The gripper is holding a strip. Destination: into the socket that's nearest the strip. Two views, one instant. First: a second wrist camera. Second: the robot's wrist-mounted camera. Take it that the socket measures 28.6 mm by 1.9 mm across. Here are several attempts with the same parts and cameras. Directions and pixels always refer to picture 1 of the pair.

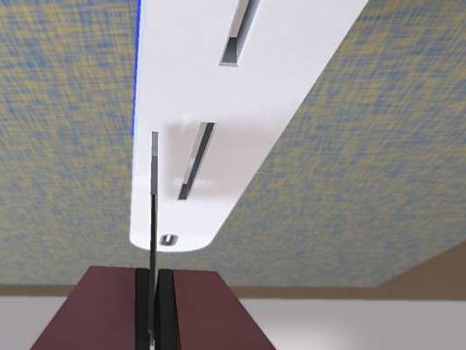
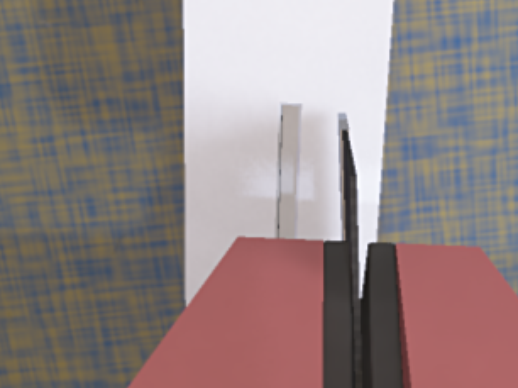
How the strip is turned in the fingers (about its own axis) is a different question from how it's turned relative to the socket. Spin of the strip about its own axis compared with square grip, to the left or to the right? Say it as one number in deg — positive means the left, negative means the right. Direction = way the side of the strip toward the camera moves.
5

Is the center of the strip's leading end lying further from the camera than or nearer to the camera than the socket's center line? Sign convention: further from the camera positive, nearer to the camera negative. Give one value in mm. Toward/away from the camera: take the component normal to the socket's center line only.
0

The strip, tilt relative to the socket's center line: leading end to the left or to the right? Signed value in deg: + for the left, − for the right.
0

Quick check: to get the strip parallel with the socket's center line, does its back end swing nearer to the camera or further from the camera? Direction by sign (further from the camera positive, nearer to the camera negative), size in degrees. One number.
0

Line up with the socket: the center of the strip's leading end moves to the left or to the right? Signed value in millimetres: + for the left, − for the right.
-7

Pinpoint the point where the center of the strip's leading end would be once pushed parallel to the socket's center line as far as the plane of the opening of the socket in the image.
(155, 167)

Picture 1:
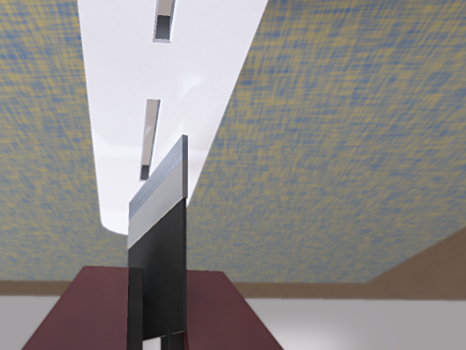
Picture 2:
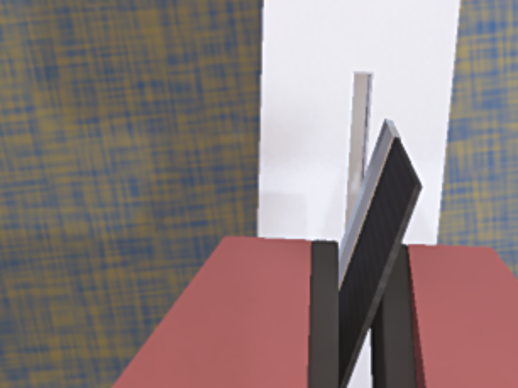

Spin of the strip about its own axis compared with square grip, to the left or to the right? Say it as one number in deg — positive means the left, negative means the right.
-16

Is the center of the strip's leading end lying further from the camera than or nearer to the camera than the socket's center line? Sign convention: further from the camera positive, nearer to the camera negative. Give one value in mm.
-3

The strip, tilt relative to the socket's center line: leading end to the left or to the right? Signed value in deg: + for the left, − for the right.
0

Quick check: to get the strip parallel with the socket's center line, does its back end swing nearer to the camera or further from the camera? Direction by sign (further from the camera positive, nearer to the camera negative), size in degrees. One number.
0

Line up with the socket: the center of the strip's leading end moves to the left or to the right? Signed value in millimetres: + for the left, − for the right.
1

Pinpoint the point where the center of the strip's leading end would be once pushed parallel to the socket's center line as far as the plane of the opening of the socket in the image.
(154, 139)

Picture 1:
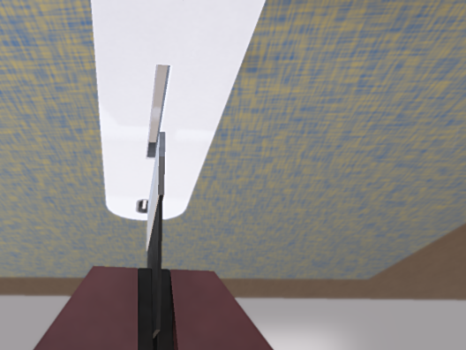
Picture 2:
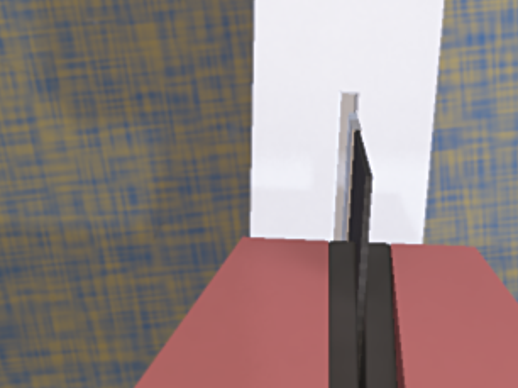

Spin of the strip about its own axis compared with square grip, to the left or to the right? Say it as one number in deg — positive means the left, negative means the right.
0

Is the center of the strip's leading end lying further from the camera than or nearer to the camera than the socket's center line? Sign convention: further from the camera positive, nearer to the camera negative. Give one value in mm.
0

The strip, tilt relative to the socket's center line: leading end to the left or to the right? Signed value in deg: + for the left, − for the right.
0

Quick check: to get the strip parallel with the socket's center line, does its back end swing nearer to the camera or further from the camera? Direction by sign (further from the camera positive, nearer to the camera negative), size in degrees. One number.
0

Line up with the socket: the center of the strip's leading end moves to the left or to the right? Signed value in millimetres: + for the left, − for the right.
0

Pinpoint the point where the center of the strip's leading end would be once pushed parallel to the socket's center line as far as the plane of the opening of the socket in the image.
(156, 120)

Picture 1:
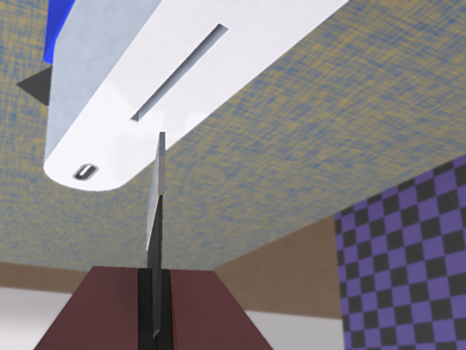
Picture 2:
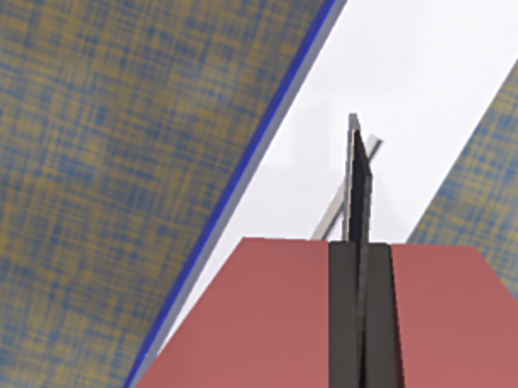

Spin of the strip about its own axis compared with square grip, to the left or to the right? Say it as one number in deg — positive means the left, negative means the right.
0

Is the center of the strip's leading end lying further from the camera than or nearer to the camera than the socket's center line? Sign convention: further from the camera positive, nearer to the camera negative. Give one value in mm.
4

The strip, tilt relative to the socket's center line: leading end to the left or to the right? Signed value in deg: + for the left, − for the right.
0

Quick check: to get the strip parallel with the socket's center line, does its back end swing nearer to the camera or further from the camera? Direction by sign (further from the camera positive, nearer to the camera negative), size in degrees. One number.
0

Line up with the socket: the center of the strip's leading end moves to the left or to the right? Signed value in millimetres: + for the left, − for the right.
-3

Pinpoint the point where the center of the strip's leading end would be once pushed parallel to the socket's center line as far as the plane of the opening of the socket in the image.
(157, 97)
